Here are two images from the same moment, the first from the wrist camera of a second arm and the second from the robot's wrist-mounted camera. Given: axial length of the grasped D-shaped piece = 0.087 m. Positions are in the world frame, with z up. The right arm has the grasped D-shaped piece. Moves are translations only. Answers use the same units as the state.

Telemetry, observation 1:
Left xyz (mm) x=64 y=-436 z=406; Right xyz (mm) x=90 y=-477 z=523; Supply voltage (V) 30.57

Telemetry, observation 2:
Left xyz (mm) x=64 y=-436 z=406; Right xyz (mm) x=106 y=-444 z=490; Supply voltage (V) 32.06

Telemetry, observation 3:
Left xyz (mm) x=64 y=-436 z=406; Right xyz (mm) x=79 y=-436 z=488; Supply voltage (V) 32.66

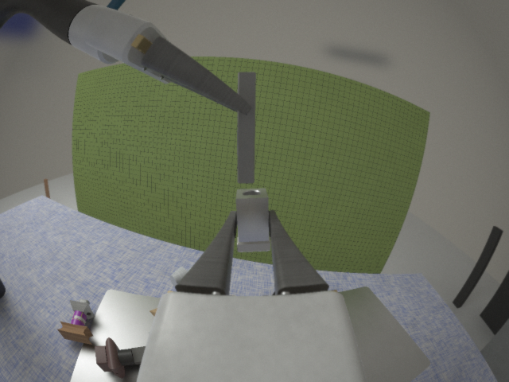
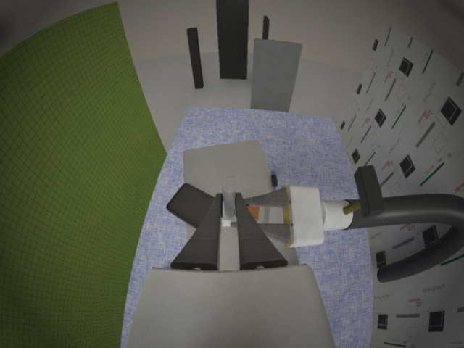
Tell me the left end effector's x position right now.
64 mm

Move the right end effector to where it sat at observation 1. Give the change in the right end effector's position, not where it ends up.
x=11 y=-41 z=35
